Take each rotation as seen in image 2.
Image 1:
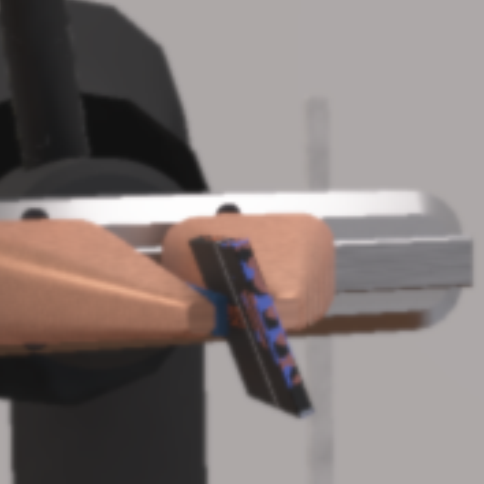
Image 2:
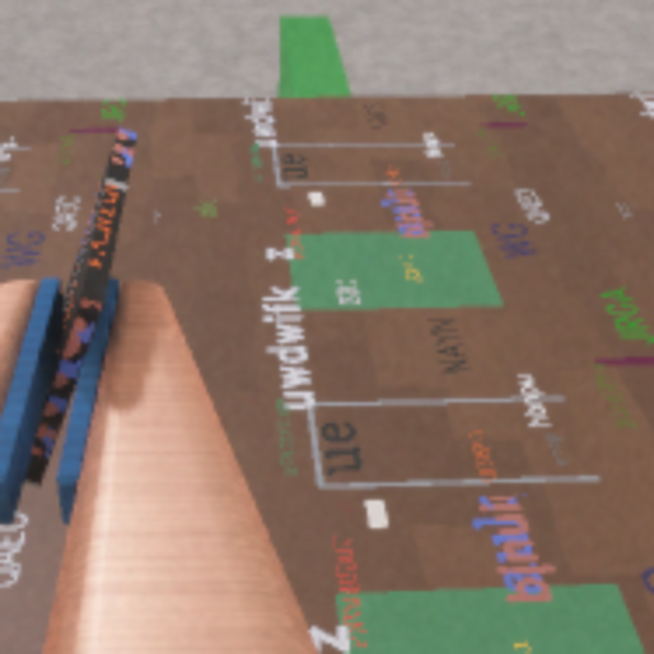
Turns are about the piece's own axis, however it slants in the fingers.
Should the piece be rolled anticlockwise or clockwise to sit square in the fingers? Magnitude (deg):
anticlockwise, 20°

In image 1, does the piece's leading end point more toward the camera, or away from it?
toward

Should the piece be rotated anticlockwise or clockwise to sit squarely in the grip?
anticlockwise
